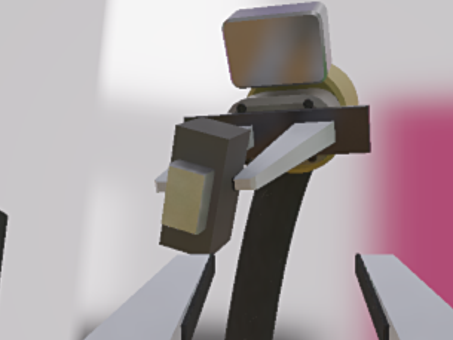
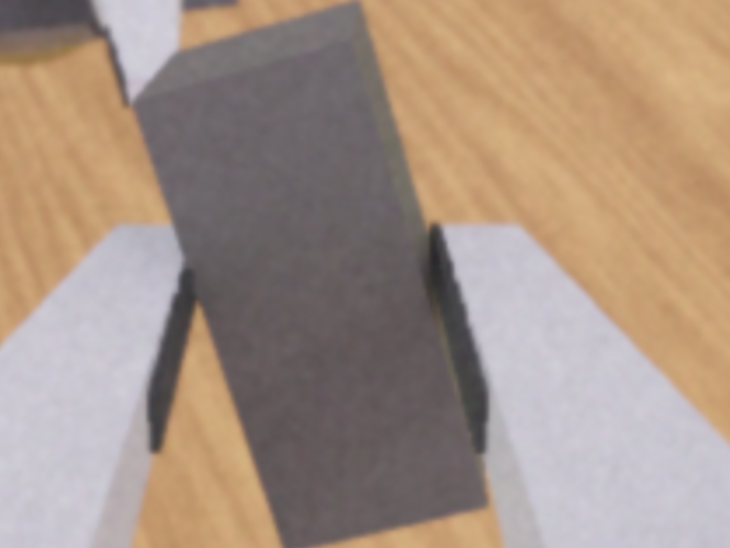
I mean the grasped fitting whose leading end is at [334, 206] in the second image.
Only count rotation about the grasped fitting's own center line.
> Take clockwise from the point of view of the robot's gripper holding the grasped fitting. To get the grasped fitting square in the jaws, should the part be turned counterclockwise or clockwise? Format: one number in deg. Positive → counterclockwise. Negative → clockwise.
-16.7
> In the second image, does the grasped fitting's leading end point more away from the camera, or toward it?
away
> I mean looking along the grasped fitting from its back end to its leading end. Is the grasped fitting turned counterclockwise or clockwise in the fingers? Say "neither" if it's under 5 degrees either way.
counterclockwise
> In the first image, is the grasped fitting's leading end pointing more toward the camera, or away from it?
toward
